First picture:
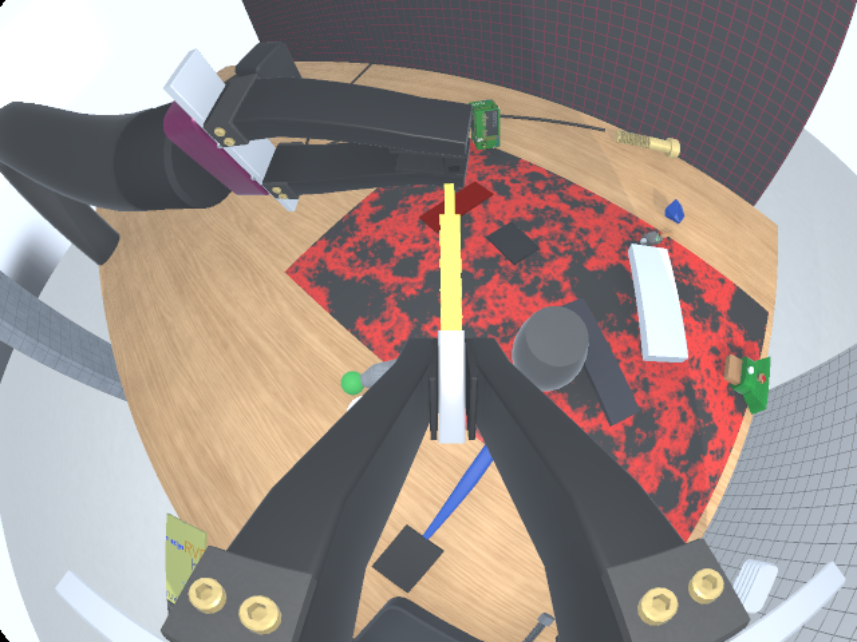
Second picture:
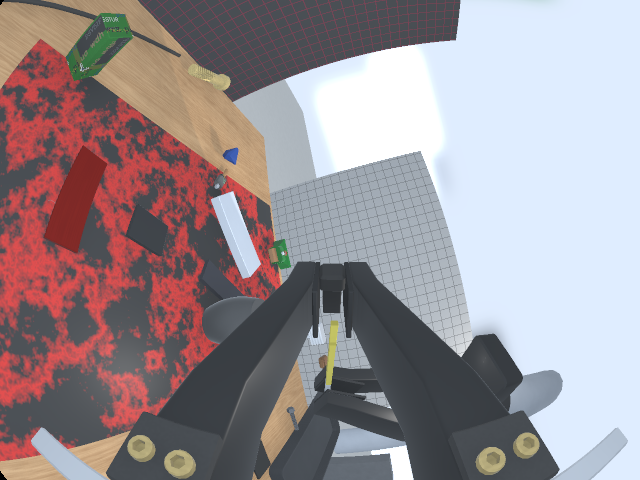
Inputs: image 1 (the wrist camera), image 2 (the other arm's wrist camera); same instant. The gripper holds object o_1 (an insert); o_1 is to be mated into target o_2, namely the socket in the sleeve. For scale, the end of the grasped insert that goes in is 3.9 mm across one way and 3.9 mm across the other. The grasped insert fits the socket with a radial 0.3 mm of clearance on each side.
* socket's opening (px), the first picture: (454, 168)
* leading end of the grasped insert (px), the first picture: (449, 185)
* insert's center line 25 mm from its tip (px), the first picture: (450, 243)
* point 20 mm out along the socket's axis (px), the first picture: (459, 210)
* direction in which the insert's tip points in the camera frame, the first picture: [-0.01, -1.00, 0.09]
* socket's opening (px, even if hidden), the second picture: (331, 306)
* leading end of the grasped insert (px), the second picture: (334, 323)
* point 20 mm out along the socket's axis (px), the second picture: (330, 331)
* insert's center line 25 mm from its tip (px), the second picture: (331, 352)
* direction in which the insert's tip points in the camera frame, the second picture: [0.05, -0.90, -0.43]
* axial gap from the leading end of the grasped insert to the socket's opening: 9.2 mm
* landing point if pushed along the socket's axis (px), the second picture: (335, 311)
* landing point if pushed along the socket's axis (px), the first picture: (447, 167)
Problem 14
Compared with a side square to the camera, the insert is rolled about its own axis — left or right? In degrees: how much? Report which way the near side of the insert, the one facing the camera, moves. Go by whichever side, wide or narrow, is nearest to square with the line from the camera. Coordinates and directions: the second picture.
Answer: Hard to tell from this view: somewhere between 26.0° left and 18.0° right. A closer look or another angle would help.
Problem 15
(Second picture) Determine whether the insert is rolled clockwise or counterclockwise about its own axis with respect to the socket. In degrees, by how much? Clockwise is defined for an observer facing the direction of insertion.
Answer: Unclear from this view: probably between 23.0° clockwise and 10.0° counterclockwise. A closer look or another angle would help.
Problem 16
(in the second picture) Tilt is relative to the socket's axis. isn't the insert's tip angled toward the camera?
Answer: no
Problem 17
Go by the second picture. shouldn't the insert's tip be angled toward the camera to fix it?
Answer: yes
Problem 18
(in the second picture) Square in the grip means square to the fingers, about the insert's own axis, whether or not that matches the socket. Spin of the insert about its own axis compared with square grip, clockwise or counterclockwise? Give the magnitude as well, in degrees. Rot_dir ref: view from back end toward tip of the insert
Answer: Unclear from this view: somewhere between 16.0° clockwise and 18.0° counterclockwise. I'd look again from closer, or from another side.
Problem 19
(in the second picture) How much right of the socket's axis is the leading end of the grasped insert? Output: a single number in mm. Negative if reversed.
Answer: 1.8
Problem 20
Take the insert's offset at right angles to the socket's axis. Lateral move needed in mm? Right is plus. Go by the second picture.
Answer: -1.8 mm
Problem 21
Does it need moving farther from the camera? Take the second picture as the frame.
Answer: Yes.
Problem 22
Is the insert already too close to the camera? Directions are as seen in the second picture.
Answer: Yes
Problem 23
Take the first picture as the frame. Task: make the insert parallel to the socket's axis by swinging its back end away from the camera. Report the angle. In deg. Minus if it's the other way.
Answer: -2.5
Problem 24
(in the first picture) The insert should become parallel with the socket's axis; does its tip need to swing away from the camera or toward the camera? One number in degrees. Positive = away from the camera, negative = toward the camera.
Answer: 2.5
